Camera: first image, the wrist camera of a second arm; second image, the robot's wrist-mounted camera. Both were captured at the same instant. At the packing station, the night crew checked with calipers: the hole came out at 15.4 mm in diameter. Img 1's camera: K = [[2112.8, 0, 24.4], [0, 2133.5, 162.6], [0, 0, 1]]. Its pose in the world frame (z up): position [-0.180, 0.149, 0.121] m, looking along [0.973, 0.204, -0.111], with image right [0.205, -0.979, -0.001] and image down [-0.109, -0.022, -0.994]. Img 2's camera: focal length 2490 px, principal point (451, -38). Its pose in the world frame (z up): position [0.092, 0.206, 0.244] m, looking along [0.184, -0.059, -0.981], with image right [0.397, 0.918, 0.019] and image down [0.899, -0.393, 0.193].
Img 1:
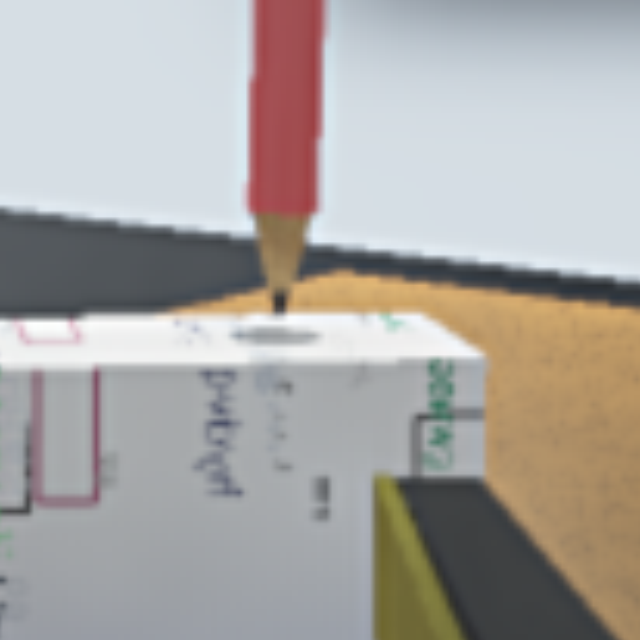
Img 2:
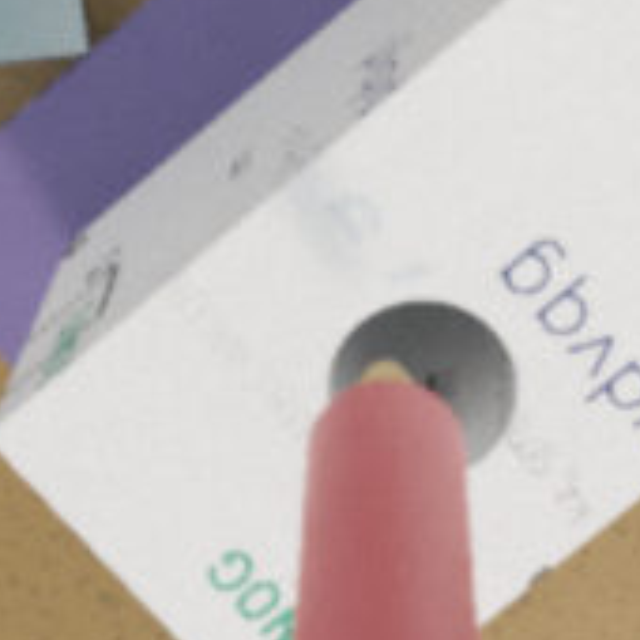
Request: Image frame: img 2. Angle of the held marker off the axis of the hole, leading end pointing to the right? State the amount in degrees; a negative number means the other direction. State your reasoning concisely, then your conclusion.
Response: Leading end at (385, 360)
30 mm back along its center line: (385, 541)
If it were straight, that would be at (382, 518)
The difference has a component of 3.5 px to the right
At about 15.07 px/mm, that's 3.5 / 15.07 = 0.2 mm
Its back end leans asin(0.2 / 30) = 0° that way
Final answer: 0

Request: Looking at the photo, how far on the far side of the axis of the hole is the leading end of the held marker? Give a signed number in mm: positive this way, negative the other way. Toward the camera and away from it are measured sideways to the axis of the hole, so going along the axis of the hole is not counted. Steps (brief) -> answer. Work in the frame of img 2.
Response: Img 2: leading end at (385, 360), hole at (422, 390)
Img 1: leading end at (279, 318), hole at (274, 336)
Let g be the gap along the axis, d the offset away from img 2's camera, and s the offset to the right in img 2
s ≈ -2.9 mm
In img 2 it looks -2.4 mm out along the axis: 0.36 g + 0.93 d + 0.02 s = -2.4
In img 1 it looks 2.8 mm out along the axis: 0.98 g + 0.17 d + 0.09 s = 2.8
Solving: g = 3.8 mm, d = -4.0 mm
Final answer: -4.0

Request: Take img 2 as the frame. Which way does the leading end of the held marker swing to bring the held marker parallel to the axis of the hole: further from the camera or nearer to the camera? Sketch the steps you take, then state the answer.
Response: If it were straight, the held marker would be seen about 20° from end-on
It's seen about 23° from end-on
Its back end leans 23 - 20 = 3° further from the camera, so its leading end points nearer to the camera
Final answer: Further
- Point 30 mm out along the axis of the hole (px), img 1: (277, 150)
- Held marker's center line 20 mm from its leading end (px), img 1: (283, 191)
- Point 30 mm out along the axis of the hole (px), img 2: (425, 550)
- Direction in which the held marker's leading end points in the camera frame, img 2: [-0.03, -0.25, 0.97]
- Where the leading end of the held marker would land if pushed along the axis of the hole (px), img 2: (385, 343)
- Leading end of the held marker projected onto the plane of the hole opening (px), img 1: (278, 341)
